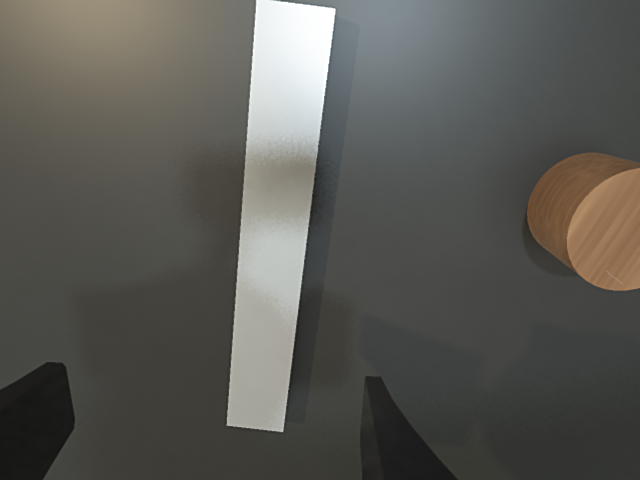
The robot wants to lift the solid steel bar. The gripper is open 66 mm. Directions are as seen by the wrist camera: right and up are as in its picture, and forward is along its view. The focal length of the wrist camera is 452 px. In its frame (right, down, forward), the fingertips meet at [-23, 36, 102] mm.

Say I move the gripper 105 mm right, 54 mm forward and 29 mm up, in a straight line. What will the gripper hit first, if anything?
Nothing

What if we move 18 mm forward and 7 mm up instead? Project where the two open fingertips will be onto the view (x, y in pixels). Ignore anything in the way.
[107, 346] and [355, 357]

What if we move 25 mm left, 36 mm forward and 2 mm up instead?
[55, 345] and [270, 354]

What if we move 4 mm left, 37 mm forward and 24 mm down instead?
[125, 429] and [339, 439]

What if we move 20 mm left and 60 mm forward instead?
[106, 336] and [289, 344]

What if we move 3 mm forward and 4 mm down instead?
[78, 406] and [360, 419]

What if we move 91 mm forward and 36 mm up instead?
[188, 238] and [342, 244]

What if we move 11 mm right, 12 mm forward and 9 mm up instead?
[140, 341] and [400, 353]

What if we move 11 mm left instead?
[20, 393] and [311, 406]
